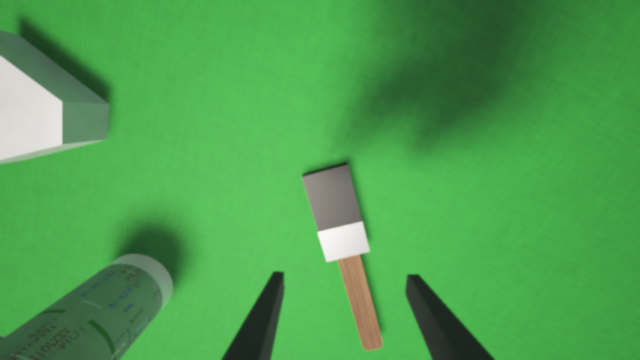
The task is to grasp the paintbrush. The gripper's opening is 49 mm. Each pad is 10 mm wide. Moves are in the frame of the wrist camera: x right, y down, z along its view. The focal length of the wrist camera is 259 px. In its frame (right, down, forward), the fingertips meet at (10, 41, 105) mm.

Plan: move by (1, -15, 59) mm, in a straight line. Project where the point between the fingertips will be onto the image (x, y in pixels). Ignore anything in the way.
(337, 221)

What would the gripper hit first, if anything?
Nothing

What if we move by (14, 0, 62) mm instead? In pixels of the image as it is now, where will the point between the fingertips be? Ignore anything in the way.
(356, 244)

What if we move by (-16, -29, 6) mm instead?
(306, 209)

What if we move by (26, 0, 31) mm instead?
(389, 258)

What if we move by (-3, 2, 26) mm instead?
(333, 265)
